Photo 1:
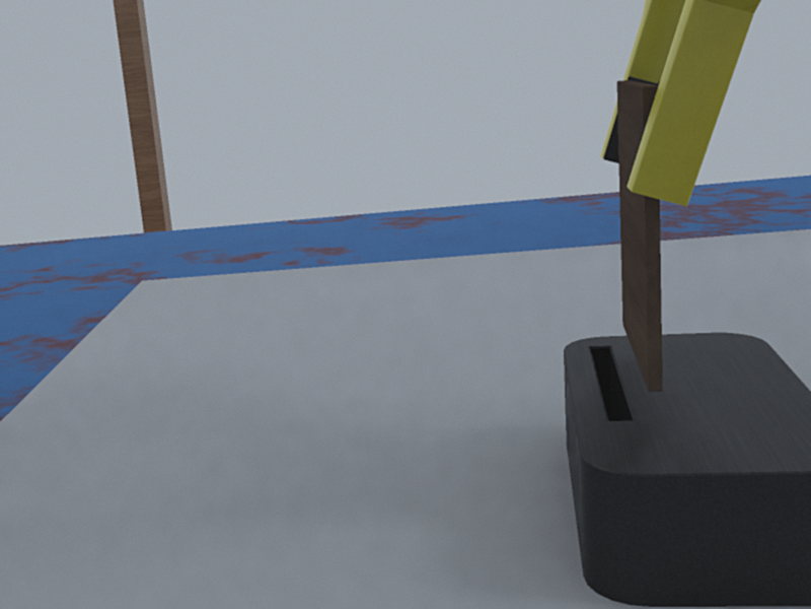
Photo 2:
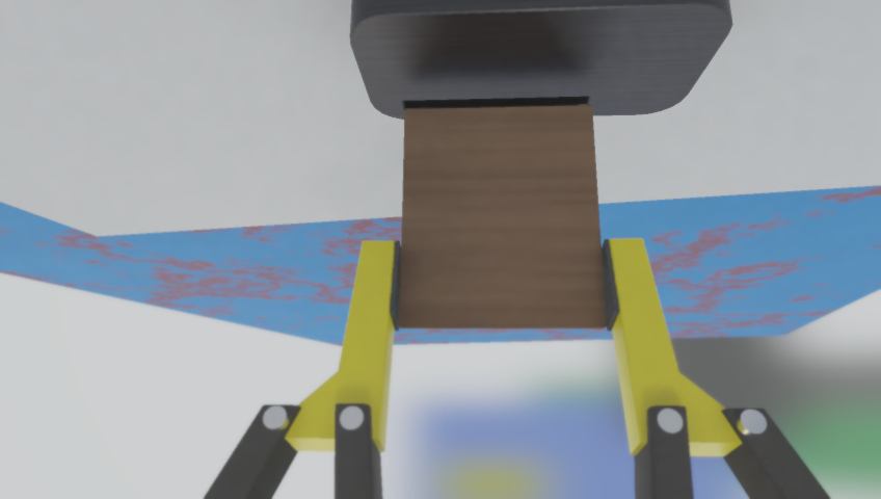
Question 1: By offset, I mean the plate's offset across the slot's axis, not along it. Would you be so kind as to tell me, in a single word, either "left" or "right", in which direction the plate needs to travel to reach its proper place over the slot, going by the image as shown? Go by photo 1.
left

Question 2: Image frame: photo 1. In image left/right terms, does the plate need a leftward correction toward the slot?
Yes

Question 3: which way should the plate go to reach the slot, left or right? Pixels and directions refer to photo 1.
left
